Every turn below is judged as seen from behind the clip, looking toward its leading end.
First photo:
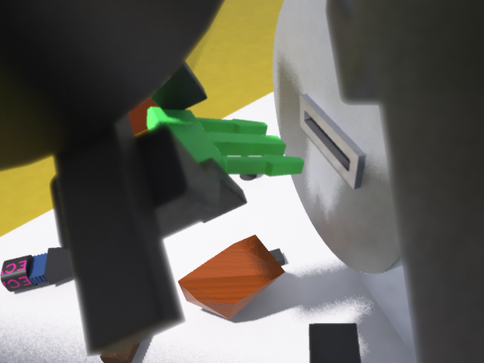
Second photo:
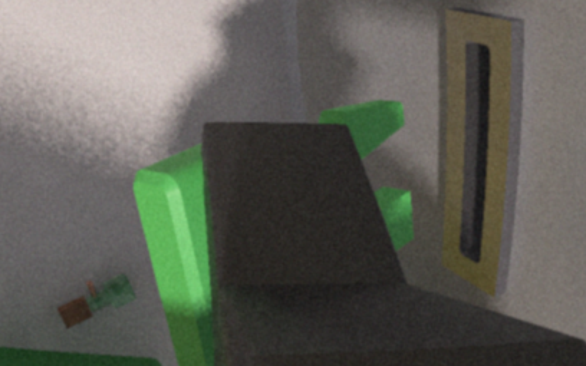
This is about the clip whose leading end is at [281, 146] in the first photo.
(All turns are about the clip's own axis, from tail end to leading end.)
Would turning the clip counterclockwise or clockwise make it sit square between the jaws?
Clockwise
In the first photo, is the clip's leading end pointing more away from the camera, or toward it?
Away
